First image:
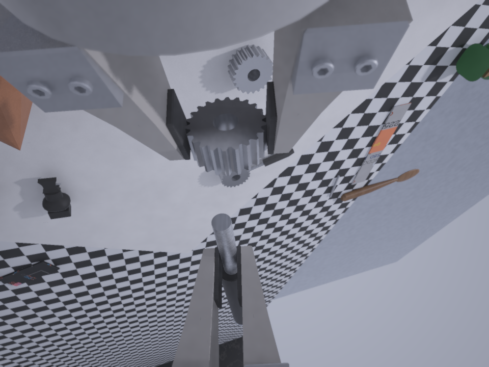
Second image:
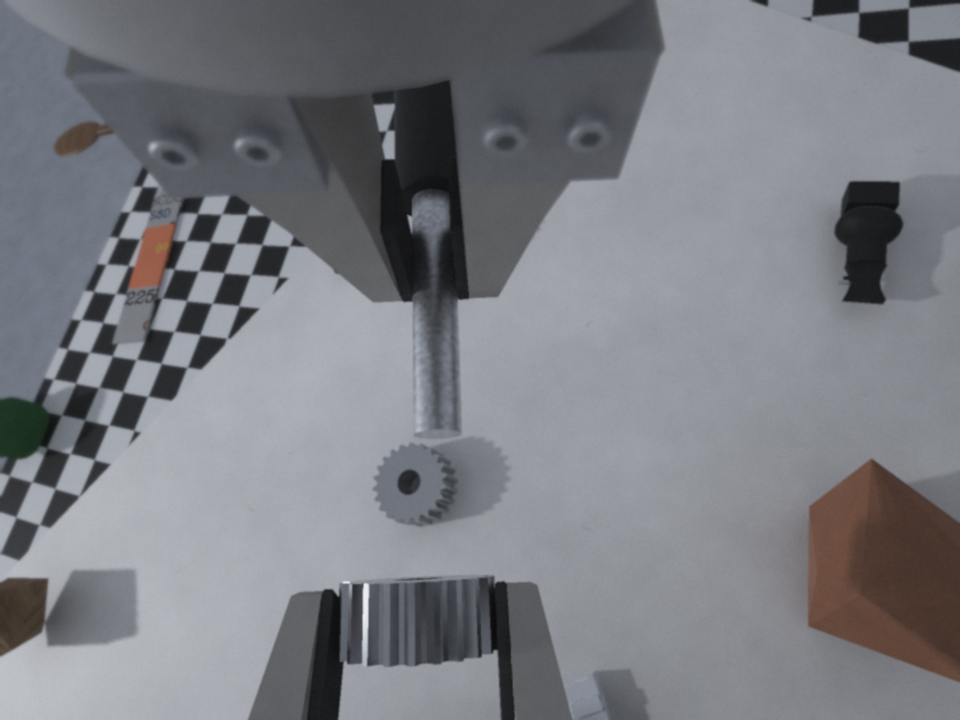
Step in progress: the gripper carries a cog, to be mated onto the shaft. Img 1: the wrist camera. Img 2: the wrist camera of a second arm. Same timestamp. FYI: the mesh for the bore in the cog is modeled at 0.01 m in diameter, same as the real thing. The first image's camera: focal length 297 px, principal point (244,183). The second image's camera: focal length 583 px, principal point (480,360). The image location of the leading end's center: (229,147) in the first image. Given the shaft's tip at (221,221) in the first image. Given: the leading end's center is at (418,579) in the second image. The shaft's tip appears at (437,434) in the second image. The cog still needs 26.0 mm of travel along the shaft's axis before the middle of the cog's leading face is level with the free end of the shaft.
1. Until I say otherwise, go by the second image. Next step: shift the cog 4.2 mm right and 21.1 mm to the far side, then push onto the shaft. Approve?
No. That move goes the wrong way. Move the cog 4.2 mm right and 21.1 mm to the near side. Then slide it straight on.
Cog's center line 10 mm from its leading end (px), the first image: (226,128)
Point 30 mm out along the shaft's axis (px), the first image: (211,179)
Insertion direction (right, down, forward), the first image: [0.06, 0.62, 0.78]
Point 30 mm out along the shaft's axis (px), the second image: (441,607)
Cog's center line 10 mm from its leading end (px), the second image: (418,631)
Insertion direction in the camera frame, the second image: [-0.04, -0.95, 0.31]
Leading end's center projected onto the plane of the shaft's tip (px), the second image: (417,453)
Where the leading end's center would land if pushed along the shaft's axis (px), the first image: (234,184)
